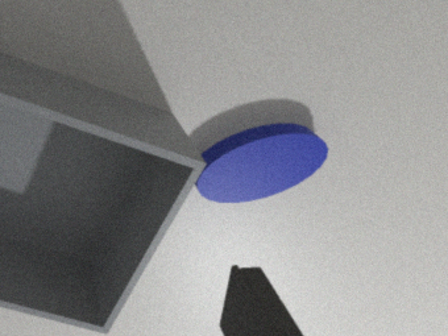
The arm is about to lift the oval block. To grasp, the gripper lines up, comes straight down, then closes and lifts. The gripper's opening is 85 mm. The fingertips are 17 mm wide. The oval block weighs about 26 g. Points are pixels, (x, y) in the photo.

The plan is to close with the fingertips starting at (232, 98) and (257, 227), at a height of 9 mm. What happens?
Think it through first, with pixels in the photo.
Way in: clear.
The fingers overlap it by 5 mm from their tips.
Width at the pads: 36 mm
Once gripped, the pads press on it head-on.
Weight: about 26 g
Center of mass: (257, 163), 7 mm horizontally from the middle of where it's gripped
The pads can hold that.
Answer: It's held firmly, and lifts cleanly.
